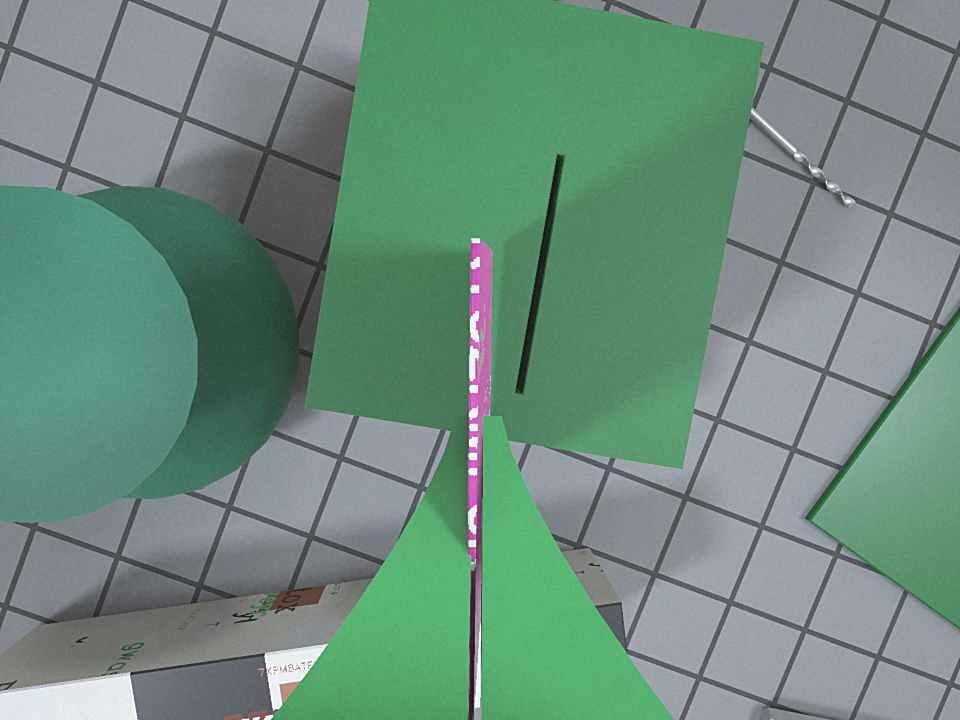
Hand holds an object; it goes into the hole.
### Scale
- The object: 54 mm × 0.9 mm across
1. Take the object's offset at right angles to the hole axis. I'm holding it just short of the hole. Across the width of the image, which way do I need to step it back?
To the right.
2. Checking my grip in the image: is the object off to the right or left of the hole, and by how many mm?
Left, 11.7 mm
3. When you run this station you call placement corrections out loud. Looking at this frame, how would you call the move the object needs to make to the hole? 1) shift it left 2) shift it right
2
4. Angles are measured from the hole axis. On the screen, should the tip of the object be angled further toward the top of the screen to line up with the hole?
No
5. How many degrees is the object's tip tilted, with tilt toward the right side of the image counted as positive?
4.3°
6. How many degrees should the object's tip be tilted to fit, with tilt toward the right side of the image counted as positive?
-4.3°
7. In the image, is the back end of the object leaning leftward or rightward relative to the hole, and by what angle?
Leftward, 4.3°
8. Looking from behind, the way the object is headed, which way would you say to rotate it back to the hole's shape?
Clockwise.
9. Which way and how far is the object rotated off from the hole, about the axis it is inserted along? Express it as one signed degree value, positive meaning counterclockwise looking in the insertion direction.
+9.2°
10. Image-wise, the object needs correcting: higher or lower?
Higher
